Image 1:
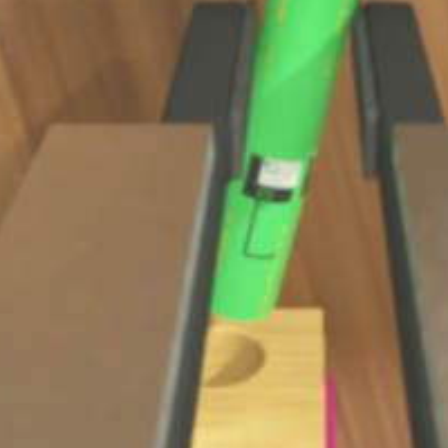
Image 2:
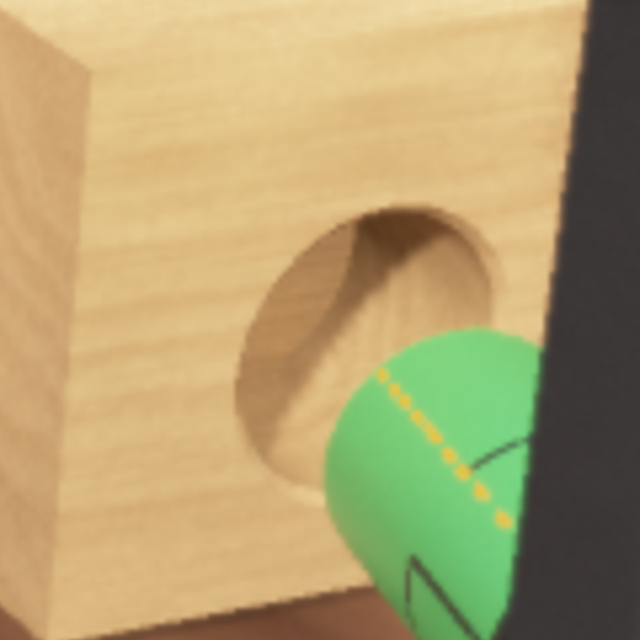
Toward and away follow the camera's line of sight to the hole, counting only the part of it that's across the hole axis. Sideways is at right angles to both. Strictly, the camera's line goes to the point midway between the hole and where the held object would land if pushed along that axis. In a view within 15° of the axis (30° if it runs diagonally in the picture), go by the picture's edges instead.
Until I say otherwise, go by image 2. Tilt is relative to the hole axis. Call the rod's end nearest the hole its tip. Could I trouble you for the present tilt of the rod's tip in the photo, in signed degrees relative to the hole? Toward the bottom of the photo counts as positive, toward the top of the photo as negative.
-7.3°
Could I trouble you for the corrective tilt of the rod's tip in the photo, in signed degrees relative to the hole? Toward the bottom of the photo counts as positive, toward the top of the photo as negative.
+7.3°
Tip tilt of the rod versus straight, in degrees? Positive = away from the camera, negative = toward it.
+11.3°
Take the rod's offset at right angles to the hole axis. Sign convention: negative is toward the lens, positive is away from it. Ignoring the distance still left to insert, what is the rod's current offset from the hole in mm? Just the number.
-2.6
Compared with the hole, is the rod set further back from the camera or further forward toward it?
Further forward
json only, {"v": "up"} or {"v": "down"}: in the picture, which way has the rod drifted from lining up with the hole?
{"v": "down"}
